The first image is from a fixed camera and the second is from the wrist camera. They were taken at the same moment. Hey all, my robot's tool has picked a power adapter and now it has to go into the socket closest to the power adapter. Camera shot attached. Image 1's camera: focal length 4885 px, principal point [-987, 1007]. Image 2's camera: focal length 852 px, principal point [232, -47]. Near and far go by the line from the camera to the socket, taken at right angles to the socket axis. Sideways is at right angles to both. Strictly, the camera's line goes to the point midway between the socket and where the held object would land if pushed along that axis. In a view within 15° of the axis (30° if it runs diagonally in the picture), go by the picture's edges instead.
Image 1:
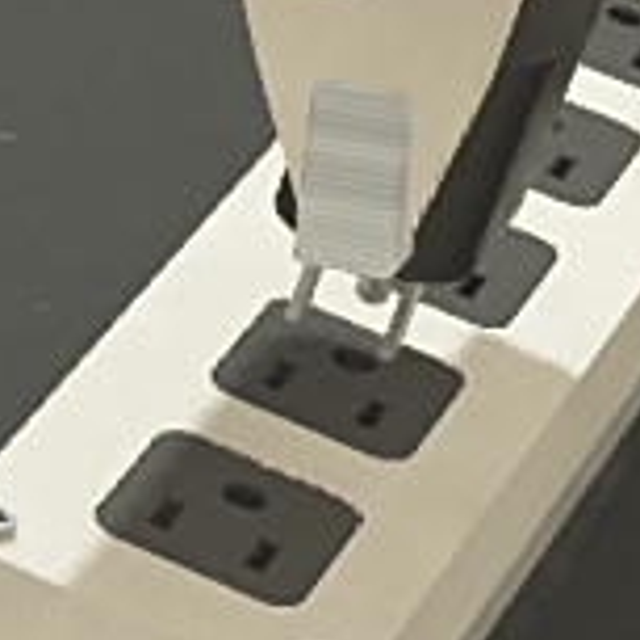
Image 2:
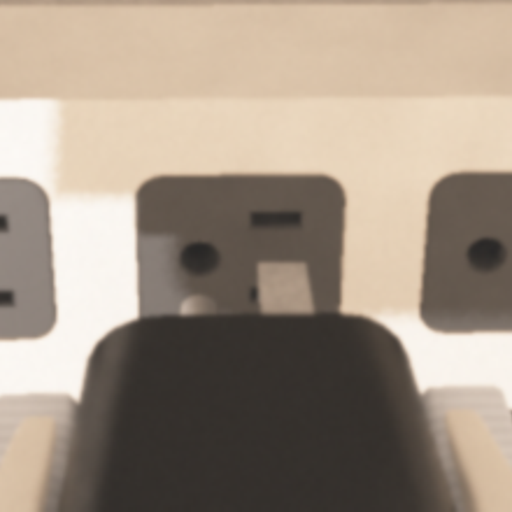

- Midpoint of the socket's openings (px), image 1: [338, 377]
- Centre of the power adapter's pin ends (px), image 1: [355, 315]
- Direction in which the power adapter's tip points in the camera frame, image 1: [-0.15, 0.75, 0.64]
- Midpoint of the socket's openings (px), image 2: [239, 258]
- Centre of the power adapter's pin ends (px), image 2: [242, 306]
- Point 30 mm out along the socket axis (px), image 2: [248, 427]
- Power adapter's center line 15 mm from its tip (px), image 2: [247, 393]
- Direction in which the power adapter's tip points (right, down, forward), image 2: [-0.03, -0.29, 0.96]
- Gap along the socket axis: 9 mm
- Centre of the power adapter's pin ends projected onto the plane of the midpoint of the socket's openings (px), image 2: [240, 263]
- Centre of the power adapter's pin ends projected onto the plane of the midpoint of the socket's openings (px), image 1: [332, 375]
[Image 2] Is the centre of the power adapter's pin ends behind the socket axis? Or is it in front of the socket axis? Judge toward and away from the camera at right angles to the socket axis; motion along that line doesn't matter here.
Behind
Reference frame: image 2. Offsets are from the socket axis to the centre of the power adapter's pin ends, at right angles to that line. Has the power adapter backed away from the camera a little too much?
Yes
